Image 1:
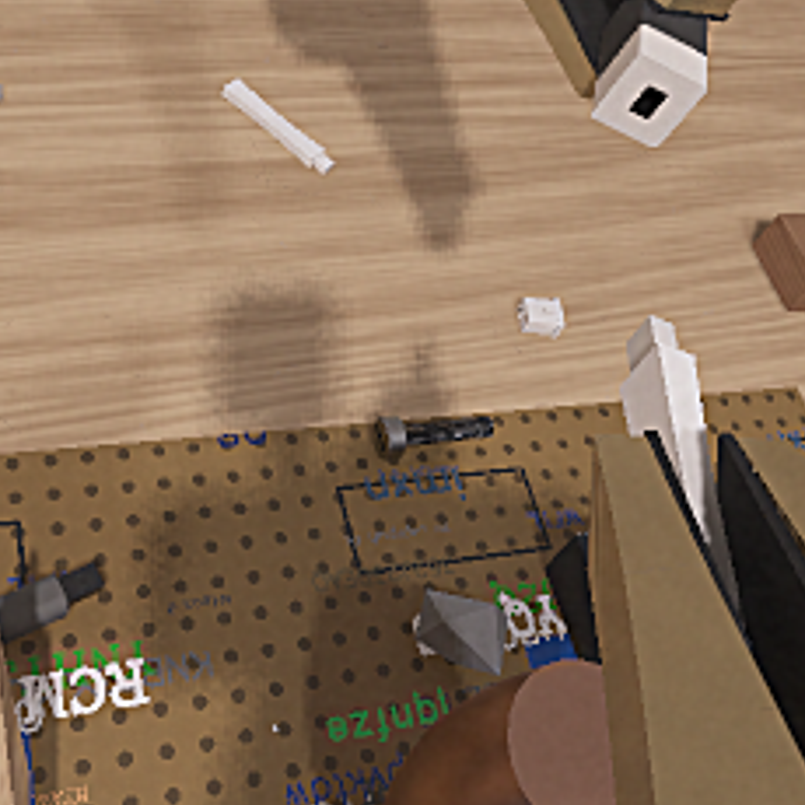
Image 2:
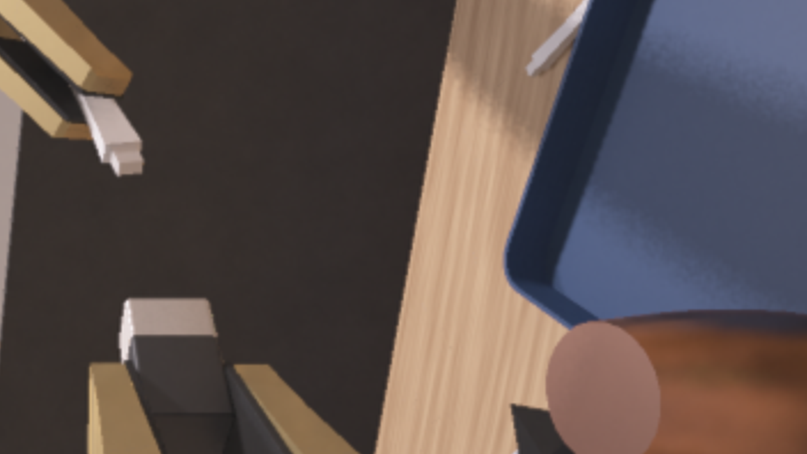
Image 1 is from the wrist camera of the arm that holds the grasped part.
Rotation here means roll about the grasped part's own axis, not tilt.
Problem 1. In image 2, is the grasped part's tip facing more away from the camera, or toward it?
Toward
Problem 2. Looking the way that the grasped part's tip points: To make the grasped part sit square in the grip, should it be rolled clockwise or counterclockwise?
Counterclockwise
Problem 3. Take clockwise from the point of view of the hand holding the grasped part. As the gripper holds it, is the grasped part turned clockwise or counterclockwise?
Clockwise
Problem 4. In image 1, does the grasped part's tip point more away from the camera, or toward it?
Away
